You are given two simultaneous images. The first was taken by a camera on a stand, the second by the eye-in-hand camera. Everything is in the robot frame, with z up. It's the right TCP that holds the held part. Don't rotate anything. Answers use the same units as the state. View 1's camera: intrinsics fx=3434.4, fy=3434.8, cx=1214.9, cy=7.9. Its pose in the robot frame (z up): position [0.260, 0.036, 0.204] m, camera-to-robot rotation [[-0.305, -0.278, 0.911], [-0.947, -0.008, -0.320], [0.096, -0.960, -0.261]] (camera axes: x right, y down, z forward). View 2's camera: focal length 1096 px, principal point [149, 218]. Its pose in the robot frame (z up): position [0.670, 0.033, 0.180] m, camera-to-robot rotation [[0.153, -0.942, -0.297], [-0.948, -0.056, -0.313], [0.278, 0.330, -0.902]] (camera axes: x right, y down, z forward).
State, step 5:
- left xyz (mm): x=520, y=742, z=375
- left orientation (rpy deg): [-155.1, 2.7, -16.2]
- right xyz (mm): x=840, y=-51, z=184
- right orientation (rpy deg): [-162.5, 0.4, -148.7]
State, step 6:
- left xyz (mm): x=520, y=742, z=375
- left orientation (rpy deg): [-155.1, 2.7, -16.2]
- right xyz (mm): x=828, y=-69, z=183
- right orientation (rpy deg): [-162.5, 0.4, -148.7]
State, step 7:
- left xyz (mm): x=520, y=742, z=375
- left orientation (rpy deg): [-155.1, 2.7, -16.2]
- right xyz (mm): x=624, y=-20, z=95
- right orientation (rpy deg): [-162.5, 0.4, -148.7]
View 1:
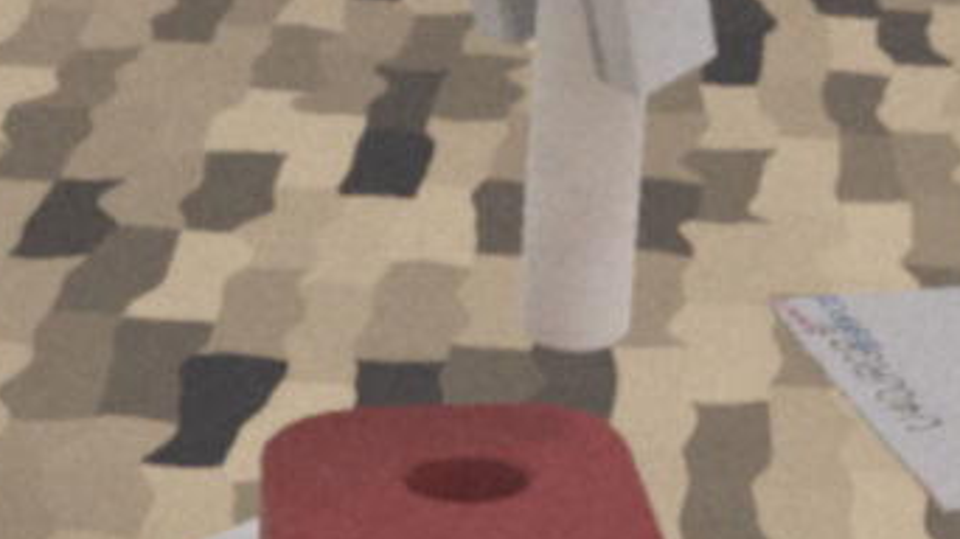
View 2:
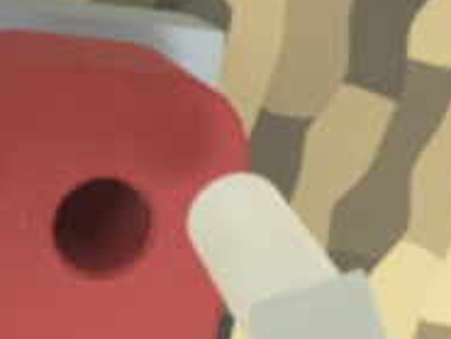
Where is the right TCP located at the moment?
x=624, y=-20, z=95

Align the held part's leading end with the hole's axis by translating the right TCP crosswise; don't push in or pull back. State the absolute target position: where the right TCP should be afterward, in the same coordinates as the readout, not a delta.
x=617, y=-8, z=95

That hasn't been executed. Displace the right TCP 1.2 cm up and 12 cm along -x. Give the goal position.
x=504, y=-20, z=107
